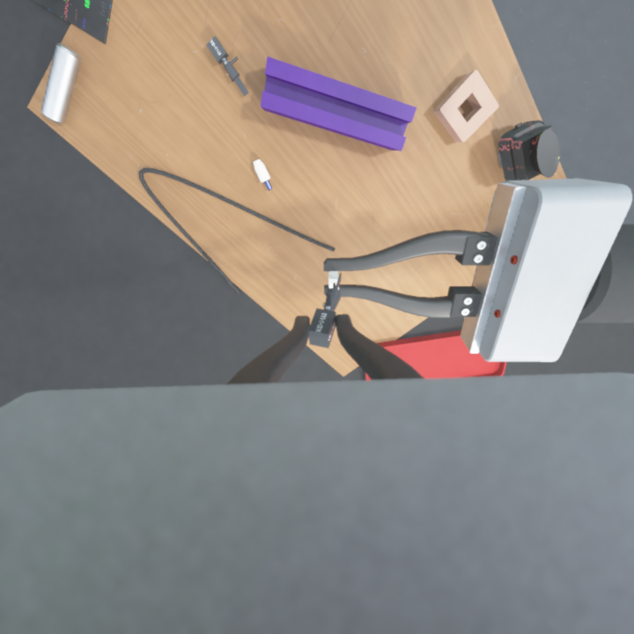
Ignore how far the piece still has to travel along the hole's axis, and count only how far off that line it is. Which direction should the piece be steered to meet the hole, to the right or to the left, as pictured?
It should be steered to the left.
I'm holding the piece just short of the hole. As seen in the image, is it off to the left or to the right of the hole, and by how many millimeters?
To the right, 4.7 mm
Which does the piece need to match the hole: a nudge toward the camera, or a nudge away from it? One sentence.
It needs a nudge away from the camera.
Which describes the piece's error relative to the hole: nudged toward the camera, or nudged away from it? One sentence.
It's nudged toward the camera.
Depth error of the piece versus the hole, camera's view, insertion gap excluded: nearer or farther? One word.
nearer
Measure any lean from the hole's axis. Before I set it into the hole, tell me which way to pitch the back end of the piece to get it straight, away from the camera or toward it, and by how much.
Toward the camera by 17°
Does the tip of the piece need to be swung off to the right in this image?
No.
